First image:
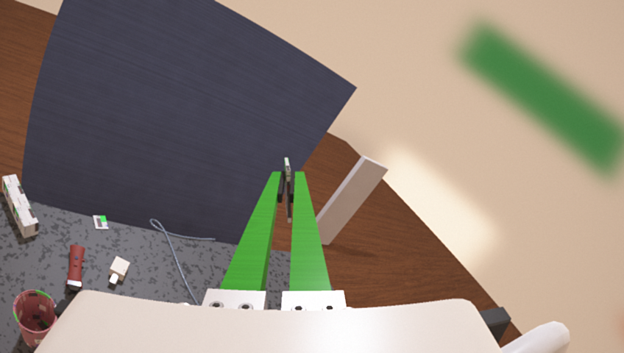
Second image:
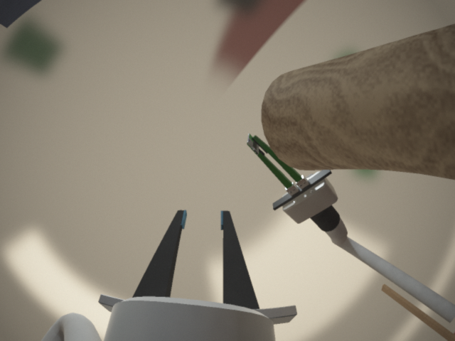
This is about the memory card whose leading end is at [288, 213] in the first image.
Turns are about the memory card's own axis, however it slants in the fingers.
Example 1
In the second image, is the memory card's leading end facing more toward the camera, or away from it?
Toward
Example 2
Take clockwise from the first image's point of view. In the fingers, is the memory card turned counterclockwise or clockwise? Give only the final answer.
Counterclockwise
